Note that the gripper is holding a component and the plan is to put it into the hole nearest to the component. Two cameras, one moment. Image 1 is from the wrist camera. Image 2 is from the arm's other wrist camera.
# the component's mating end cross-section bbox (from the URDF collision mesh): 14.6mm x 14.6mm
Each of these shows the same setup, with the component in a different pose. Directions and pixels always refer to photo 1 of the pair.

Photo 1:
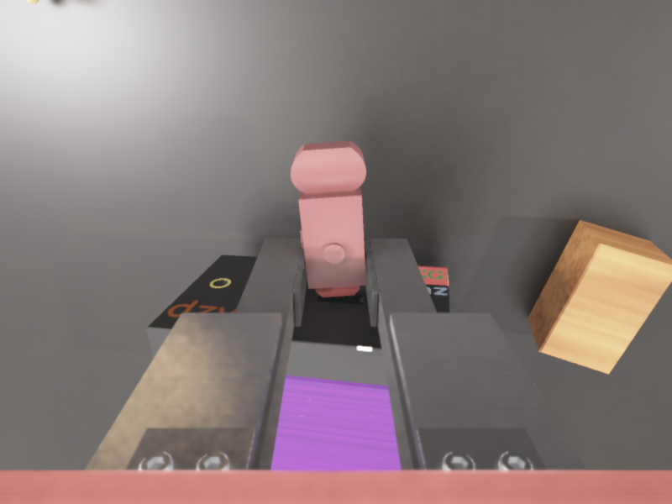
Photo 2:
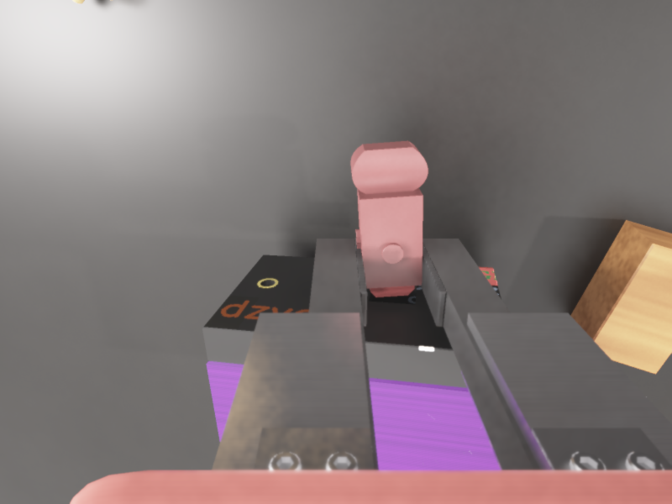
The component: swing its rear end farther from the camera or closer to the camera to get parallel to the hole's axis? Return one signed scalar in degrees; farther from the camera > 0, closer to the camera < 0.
1.8

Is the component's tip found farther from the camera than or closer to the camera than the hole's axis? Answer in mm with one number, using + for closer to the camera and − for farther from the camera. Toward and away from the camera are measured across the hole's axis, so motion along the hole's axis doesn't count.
4.9

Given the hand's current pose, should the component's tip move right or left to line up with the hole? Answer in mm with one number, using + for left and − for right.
-1.8
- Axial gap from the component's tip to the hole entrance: 4.1 mm

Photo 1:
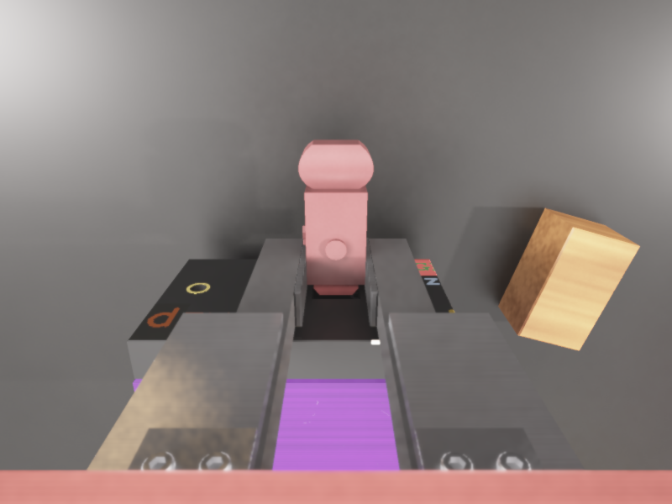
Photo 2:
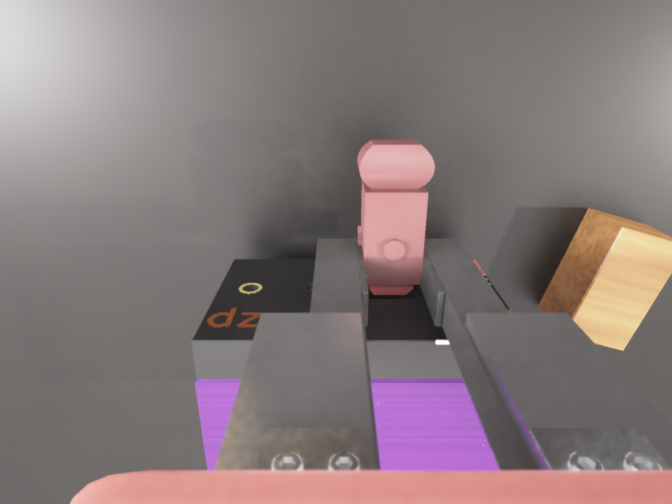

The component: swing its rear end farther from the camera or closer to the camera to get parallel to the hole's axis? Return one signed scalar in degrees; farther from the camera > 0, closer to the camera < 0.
0.0

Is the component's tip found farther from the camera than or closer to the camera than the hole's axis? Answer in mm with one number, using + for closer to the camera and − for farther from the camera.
0.0

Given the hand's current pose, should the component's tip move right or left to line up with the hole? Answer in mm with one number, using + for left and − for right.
0.0
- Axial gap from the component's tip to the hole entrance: 0.2 mm

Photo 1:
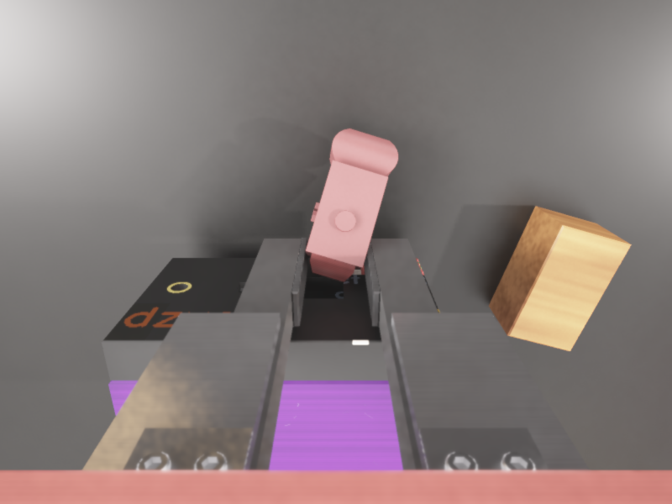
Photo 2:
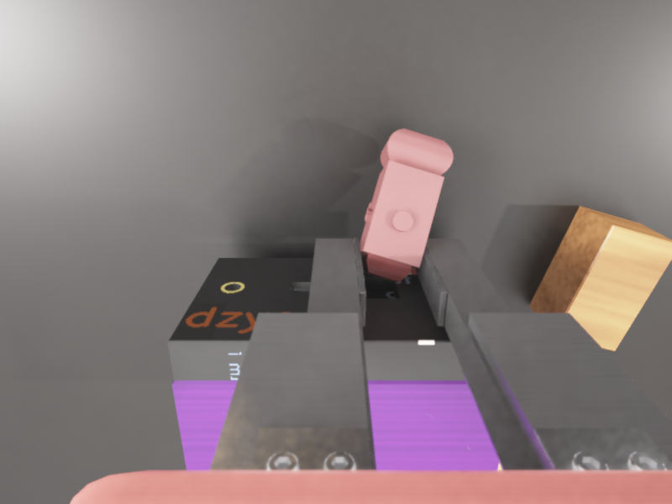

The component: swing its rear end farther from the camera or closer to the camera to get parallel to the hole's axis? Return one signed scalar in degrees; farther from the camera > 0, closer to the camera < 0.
-27.3

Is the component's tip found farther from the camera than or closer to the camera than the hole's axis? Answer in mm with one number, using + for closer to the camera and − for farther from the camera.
0.6

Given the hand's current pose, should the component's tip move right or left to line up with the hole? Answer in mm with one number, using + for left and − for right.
2.6
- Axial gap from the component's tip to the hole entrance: 4.1 mm
